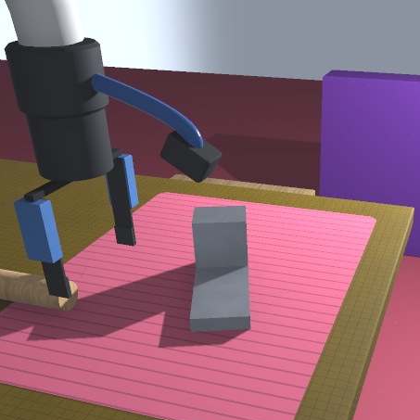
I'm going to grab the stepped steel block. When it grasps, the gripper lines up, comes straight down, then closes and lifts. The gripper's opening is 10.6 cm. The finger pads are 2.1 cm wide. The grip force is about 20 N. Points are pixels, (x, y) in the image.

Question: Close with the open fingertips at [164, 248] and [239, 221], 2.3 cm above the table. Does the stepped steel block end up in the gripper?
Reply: No
